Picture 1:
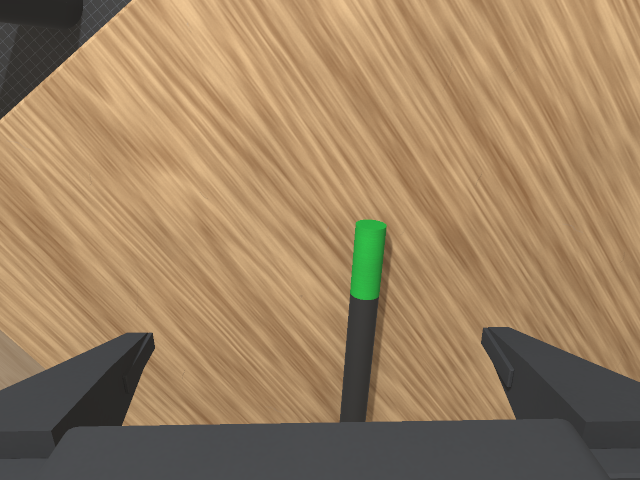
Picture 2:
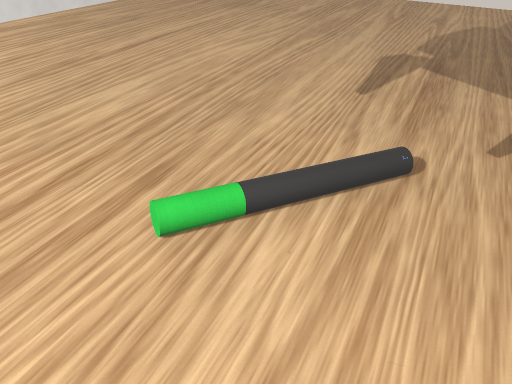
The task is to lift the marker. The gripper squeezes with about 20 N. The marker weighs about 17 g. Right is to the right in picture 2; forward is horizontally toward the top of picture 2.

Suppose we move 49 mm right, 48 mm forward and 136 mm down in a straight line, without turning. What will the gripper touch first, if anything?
The table
